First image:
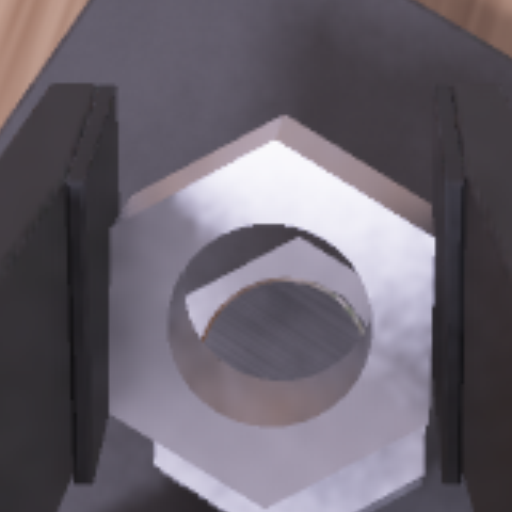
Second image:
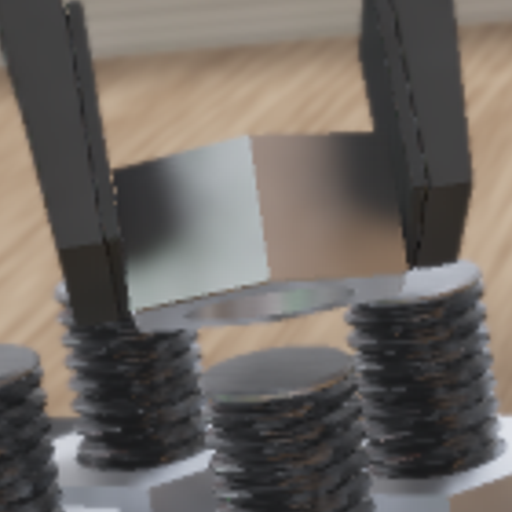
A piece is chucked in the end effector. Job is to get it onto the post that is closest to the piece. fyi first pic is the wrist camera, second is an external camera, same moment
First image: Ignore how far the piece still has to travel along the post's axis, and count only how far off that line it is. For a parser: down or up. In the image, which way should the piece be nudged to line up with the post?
down
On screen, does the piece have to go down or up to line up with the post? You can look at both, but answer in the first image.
Down
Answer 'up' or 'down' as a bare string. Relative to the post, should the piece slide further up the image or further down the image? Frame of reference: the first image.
down
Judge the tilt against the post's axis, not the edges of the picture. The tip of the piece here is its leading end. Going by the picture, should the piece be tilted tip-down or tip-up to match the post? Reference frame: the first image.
tip-down
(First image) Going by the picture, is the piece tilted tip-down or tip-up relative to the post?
tip-up
